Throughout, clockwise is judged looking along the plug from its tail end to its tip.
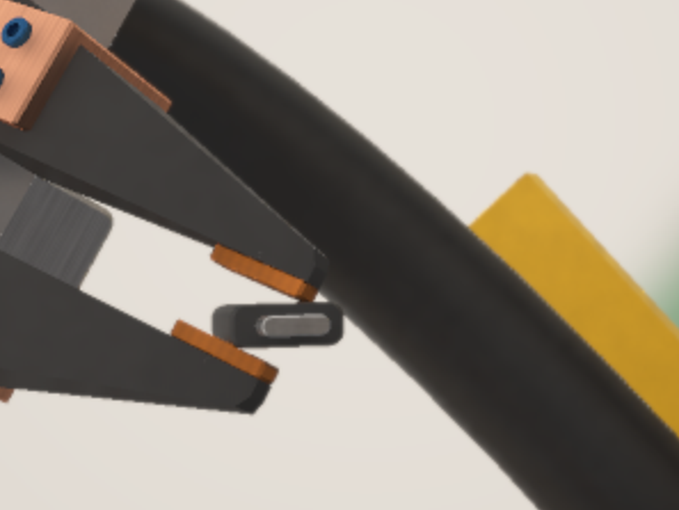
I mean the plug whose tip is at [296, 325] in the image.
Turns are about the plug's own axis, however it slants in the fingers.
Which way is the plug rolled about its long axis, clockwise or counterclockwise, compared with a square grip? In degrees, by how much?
clockwise, 28.0°

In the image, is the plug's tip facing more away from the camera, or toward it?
toward

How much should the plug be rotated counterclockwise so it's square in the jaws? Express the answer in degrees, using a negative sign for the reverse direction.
28.0
